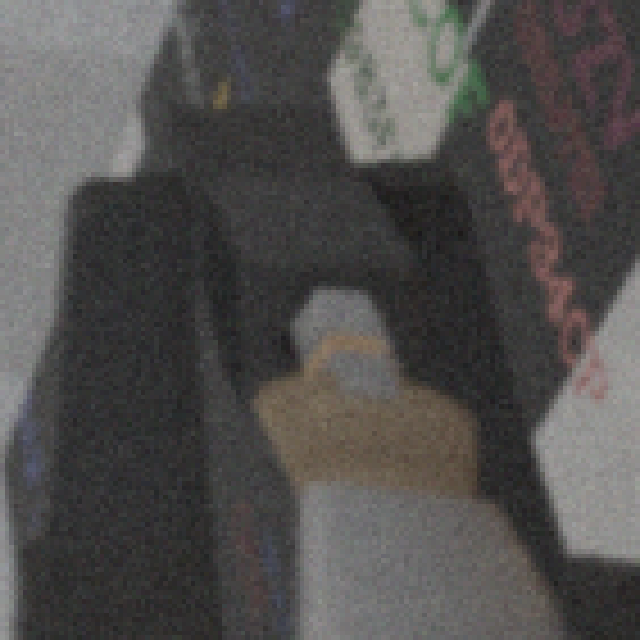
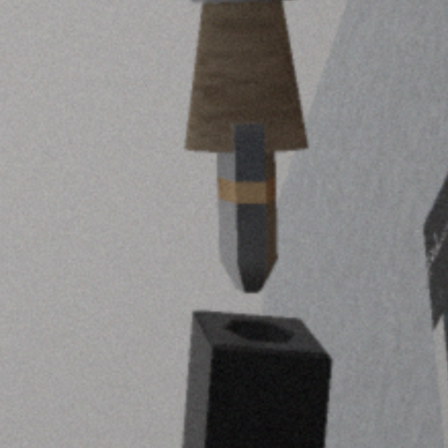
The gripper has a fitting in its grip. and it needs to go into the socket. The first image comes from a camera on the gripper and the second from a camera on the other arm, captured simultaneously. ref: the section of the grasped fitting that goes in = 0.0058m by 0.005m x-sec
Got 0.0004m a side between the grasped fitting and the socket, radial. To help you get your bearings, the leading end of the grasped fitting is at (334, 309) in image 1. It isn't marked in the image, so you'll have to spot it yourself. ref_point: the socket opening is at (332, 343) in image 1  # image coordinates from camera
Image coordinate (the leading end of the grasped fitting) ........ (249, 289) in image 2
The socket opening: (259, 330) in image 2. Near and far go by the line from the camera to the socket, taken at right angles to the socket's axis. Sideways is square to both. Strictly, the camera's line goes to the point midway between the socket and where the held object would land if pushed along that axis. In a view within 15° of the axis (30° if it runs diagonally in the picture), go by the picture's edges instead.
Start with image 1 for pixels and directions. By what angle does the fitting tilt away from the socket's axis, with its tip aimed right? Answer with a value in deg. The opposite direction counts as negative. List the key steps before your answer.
Tip at (334, 309)
30 mm back along its center line: (399, 542)
If it were straight, that would be at (457, 546)
The difference has a component of 50.5 px left
At about 19.42 px/mm, that's 50.5 / 19.42 = 2.6 mm
Its back end leans asin(2.6 / 30) = 5° that way, so its tip points right
Final answer: 5
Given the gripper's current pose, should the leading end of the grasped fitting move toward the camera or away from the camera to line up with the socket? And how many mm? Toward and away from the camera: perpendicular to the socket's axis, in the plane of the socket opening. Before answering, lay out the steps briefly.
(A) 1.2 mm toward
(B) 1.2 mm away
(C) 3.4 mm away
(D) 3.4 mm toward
Image 1: tip at (334, 309), socket at (332, 343)
Image 2: tip at (249, 289), socket at (259, 330)
Let g be the gap along the axis, d the offset away from image 1's camera, and s the offset to the right in image 1
s ≈ 1.1 mm
In image 1 it looks -1.7 mm out along the axis: 0.43 g + 0.9 d - 0.01 s = -1.7
In image 2 it looks 4.0 mm out along the axis: 0.95 g - 0.25 d + 0.21 s = 4.0
Solving: g = 3.1 mm, d = -3.4 mm
Final answer: C
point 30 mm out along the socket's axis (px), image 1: (451, 582)
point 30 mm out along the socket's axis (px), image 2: (283, 38)
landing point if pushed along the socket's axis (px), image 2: (247, 318)
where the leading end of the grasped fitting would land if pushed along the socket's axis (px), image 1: (324, 290)
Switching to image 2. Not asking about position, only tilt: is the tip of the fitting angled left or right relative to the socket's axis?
right
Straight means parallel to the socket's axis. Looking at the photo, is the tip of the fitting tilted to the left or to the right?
To the right.
